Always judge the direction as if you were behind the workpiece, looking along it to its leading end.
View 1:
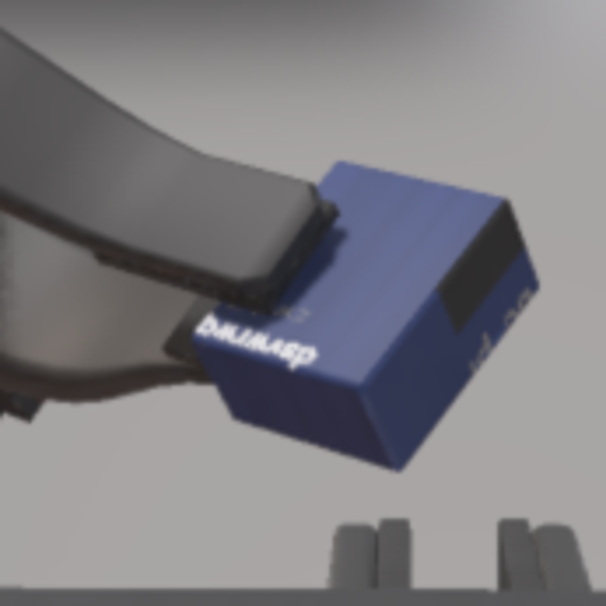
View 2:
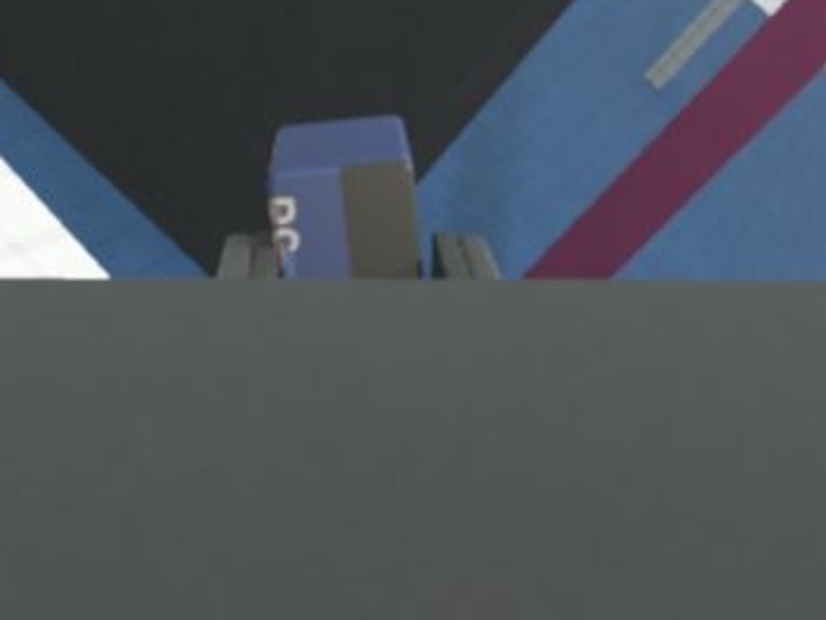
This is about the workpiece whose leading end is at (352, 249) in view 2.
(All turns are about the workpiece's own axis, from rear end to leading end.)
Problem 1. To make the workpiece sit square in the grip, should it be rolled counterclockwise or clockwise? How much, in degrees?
clockwise, 7 degrees
